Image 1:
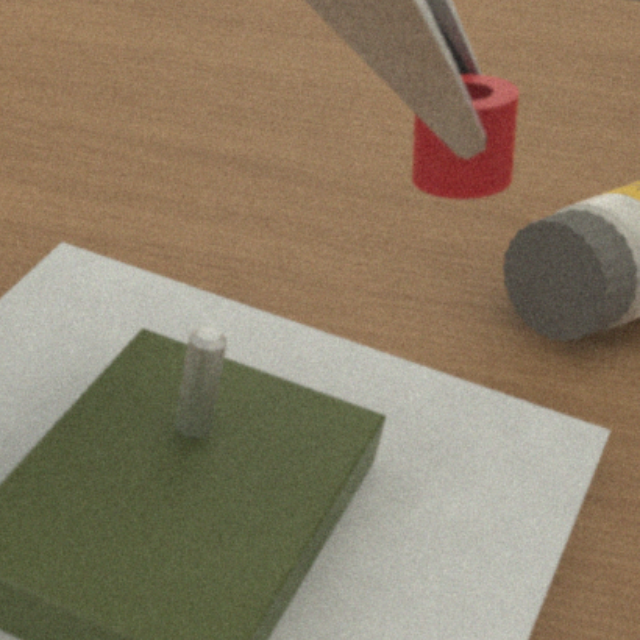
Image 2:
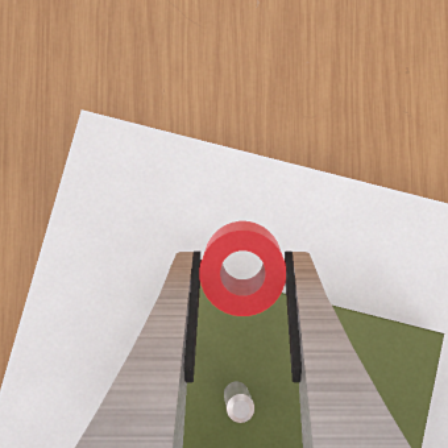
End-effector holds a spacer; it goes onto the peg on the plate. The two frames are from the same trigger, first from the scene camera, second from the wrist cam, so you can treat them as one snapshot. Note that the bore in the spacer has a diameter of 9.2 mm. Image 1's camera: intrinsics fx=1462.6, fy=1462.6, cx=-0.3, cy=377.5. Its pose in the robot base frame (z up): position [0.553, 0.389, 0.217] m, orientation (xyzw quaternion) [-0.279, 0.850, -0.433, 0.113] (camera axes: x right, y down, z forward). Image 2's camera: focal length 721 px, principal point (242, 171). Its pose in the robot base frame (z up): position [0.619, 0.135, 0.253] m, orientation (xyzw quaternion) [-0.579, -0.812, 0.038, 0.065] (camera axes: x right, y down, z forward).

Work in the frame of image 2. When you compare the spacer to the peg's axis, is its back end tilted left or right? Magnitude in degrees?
left, 3.5°

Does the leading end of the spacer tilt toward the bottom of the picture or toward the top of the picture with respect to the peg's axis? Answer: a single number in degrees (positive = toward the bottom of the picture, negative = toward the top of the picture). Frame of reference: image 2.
-10.5

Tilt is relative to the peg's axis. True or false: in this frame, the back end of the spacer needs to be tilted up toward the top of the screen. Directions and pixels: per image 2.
True

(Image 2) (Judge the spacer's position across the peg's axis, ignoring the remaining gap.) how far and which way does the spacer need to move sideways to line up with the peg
2.1 mm right

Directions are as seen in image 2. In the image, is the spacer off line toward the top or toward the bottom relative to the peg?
Toward the top

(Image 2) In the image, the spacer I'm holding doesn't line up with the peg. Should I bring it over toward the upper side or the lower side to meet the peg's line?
lower
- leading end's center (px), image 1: (461, 180)
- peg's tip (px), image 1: (208, 333)
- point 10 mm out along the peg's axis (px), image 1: (215, 292)
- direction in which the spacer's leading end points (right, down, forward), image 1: [0.11, 0.86, 0.51]
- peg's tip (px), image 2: (240, 409)
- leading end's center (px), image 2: (242, 259)
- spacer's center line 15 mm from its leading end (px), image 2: (242, 271)
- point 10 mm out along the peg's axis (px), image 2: (243, 416)
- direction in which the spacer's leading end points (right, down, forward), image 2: [0.00, -0.05, 1.00]
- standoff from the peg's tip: 42.9 mm
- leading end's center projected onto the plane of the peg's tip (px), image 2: (233, 261)
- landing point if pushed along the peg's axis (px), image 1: (410, 368)
